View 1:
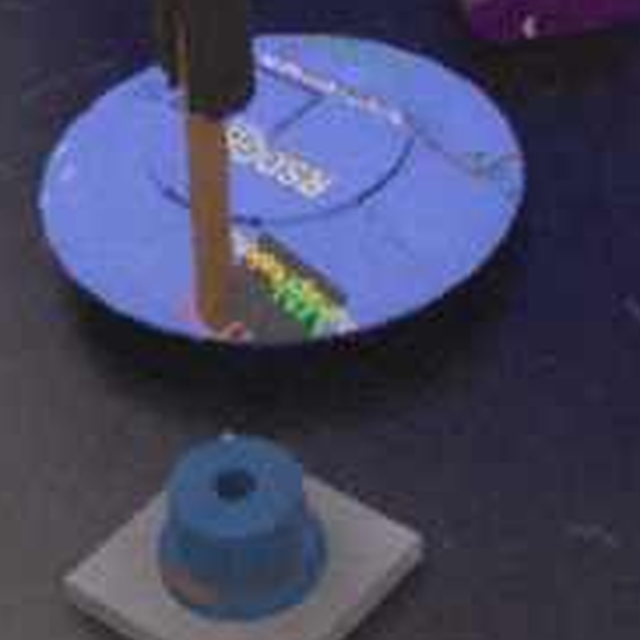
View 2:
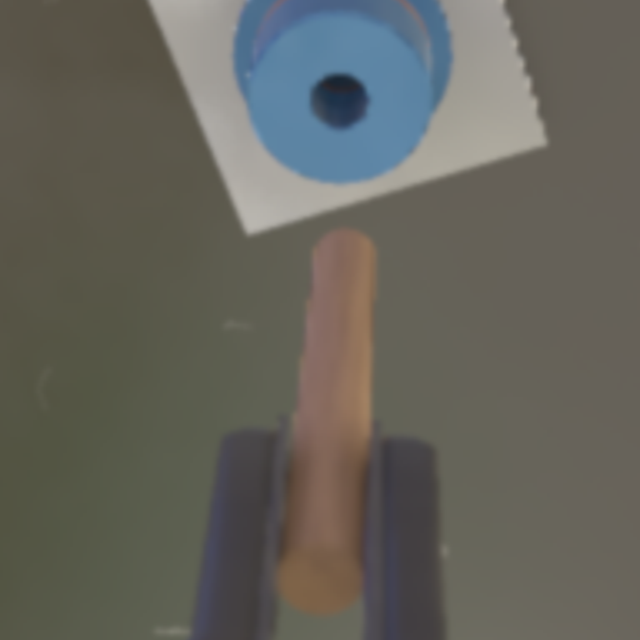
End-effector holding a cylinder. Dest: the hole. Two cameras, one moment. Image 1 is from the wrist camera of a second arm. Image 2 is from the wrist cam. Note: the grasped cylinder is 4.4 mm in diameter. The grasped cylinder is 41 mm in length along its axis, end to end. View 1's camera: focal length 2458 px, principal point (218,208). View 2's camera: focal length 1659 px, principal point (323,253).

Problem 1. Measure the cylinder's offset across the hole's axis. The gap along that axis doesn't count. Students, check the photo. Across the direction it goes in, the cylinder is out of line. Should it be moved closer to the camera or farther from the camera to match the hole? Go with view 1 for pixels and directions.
Farther
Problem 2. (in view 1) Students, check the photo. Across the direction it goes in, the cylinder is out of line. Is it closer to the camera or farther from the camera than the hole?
Closer
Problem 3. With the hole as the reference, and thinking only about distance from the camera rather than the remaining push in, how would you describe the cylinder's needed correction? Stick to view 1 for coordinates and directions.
Further from the camera
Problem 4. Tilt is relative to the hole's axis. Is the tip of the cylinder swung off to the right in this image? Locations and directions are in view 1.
No.
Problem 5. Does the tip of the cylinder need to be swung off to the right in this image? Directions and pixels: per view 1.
Yes.
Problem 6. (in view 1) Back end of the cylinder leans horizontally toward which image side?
Right
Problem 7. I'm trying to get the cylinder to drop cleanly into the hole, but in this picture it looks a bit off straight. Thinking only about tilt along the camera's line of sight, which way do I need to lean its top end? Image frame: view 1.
Toward the camera
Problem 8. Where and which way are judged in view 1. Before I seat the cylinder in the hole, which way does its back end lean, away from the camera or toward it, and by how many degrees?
Away from the camera, by 1.9 degrees.
